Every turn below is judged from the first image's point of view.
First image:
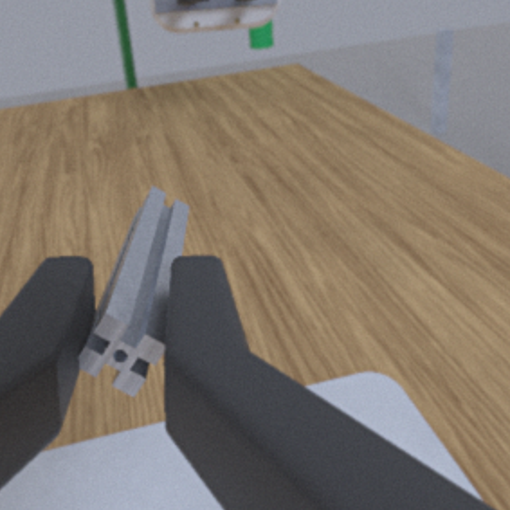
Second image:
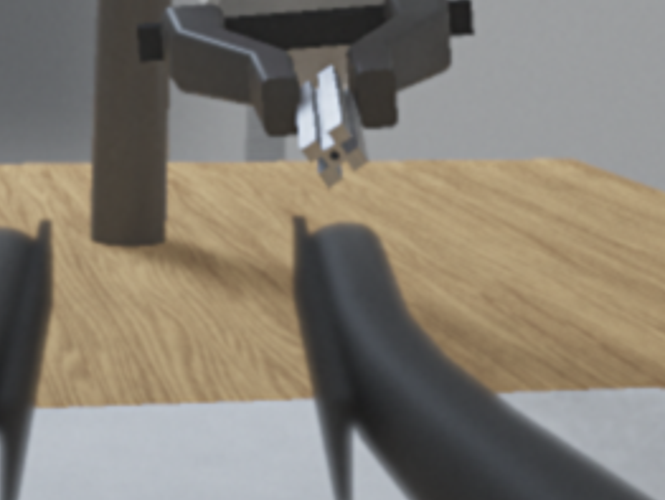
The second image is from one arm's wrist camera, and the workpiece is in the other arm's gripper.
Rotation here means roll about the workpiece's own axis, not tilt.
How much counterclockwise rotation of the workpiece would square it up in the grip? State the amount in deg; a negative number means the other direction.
30
